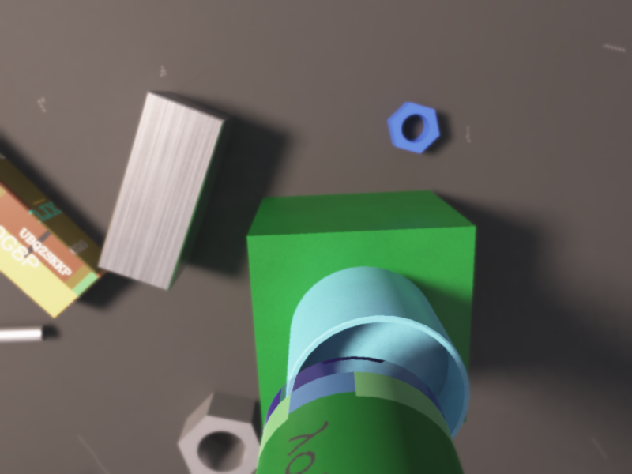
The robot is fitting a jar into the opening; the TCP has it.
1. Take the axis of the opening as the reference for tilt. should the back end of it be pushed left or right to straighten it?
right
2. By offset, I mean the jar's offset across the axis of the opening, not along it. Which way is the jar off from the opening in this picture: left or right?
left
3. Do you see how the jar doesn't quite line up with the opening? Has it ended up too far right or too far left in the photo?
It's ended up too far left.
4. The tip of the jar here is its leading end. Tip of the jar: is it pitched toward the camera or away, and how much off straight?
Toward, 1.7°
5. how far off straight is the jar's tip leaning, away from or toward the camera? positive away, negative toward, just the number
-1.7°
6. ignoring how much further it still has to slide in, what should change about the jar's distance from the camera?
make it farther
